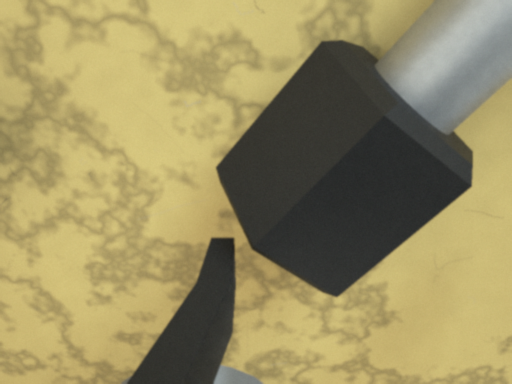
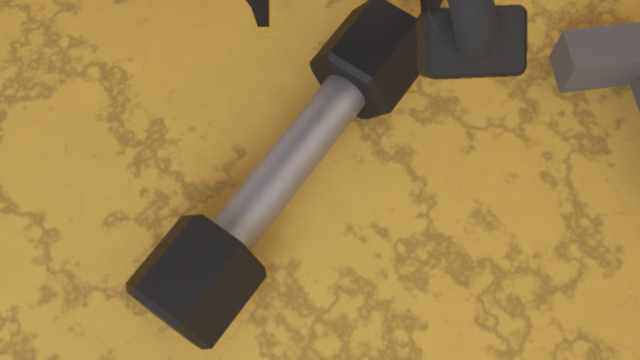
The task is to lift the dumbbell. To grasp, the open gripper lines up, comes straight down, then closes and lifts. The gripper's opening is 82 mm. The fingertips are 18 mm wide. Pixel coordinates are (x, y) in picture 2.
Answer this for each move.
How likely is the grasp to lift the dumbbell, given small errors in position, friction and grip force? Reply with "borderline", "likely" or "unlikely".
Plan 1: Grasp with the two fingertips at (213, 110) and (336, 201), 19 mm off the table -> likely
